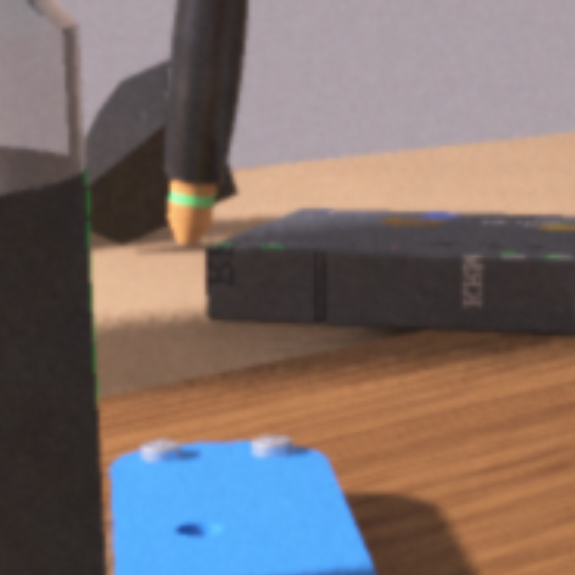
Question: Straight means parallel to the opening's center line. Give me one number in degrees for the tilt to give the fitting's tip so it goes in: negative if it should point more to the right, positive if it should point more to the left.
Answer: -7.9°
